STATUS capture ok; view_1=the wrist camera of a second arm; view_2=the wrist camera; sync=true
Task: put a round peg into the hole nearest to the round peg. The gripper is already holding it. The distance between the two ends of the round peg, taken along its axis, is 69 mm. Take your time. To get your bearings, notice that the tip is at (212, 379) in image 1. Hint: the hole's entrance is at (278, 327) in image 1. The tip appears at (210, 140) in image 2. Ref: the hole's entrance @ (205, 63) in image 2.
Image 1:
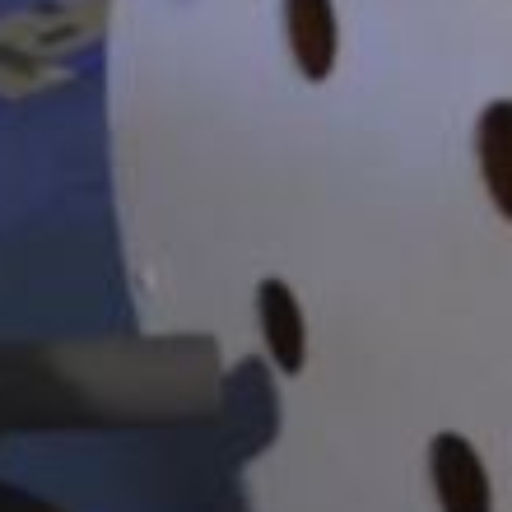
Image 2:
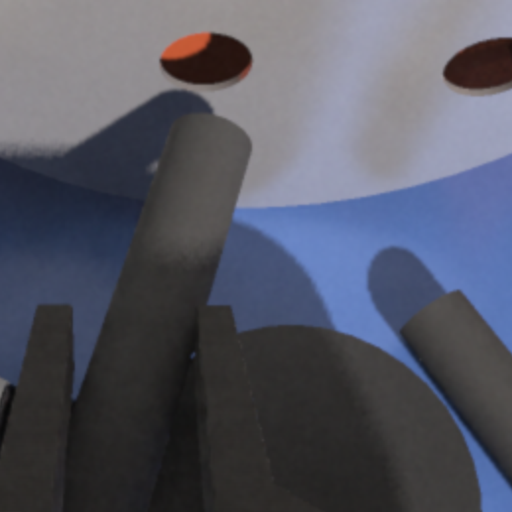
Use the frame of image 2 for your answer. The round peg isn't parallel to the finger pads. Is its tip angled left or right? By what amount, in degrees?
16° right
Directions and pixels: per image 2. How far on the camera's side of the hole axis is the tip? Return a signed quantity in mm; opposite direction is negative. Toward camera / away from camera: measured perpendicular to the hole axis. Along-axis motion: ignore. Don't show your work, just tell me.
-6.0
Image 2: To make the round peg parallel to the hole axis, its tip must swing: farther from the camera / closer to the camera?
closer
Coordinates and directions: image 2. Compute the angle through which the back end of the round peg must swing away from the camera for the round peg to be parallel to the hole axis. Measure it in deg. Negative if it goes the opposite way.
+3
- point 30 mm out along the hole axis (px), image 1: (103, 365)
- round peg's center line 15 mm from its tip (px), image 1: (115, 382)
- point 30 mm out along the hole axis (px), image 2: (210, 216)
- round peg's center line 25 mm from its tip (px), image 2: (171, 264)
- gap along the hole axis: 11.7 mm
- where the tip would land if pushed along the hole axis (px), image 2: (209, 85)
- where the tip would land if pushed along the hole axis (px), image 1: (279, 364)
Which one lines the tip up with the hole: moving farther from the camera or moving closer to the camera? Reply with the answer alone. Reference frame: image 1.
closer
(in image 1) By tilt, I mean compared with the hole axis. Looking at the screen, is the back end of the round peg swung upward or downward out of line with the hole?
upward
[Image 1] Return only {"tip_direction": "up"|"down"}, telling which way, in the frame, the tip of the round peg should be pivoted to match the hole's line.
{"tip_direction": "up"}
